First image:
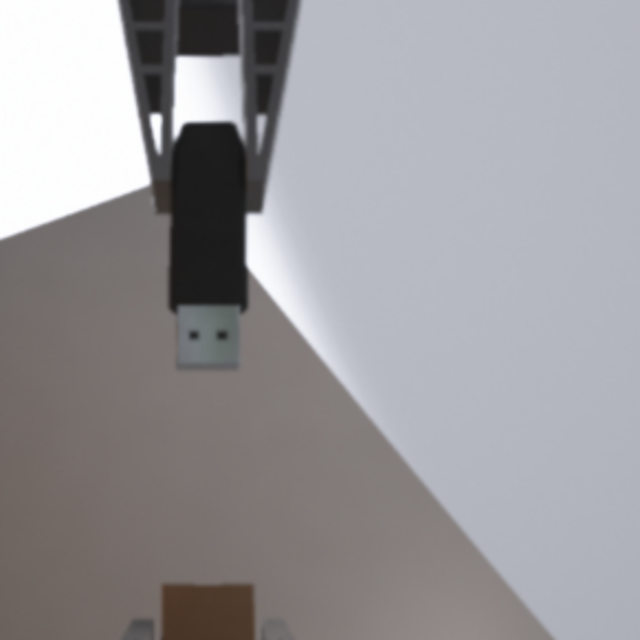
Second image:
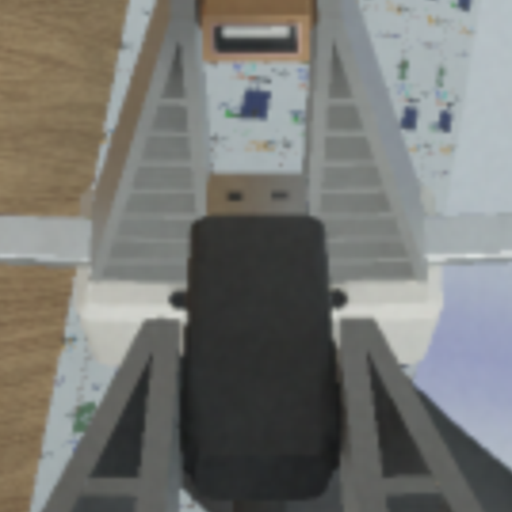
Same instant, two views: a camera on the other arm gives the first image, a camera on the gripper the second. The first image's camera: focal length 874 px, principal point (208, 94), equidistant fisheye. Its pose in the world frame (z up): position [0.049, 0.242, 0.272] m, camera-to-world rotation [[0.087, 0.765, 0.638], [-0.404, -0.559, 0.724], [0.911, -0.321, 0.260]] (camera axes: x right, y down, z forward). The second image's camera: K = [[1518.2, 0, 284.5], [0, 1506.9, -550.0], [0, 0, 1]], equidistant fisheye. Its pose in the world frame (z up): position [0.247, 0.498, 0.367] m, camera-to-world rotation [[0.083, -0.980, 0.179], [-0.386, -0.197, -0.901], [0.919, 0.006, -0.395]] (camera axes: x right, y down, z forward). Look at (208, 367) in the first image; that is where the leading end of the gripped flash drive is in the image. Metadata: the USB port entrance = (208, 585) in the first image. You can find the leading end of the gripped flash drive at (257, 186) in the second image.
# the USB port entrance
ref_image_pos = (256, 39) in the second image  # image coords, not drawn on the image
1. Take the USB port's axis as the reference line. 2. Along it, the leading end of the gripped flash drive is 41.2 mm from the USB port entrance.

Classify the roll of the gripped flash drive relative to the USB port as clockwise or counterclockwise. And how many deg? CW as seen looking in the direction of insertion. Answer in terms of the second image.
0°
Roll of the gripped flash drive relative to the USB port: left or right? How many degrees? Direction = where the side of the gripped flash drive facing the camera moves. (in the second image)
0°
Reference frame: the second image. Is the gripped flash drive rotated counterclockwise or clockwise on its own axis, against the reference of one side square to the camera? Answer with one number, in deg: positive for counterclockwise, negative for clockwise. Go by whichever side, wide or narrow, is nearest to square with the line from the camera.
0
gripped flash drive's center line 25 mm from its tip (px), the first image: (208, 248)
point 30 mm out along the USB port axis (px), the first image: (208, 424)
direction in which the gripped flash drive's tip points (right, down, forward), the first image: [0.00, 0.82, -0.57]
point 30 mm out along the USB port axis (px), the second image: (256, 141)
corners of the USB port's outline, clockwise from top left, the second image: (213, 24), (298, 24), (298, 53), (214, 53)
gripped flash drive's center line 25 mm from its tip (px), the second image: (258, 305)
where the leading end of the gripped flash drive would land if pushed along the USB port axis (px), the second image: (256, 38)
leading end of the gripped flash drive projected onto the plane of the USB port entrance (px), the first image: (208, 585)
